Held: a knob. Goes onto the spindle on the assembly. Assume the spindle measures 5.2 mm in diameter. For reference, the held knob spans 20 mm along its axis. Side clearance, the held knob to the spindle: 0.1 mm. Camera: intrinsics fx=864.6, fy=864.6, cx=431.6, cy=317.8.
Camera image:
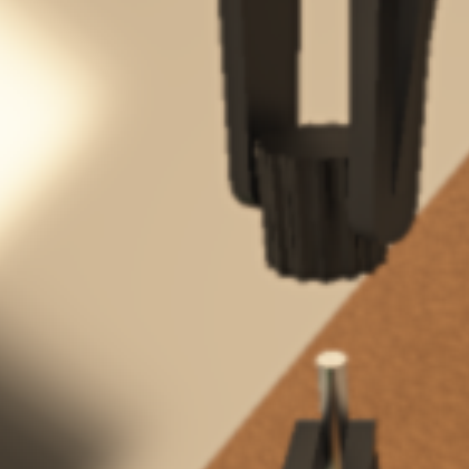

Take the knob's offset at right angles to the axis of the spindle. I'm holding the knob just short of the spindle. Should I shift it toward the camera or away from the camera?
I should shift it toward the camera.
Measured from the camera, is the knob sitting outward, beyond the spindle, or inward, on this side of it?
Outward
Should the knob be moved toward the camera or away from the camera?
toward the camera
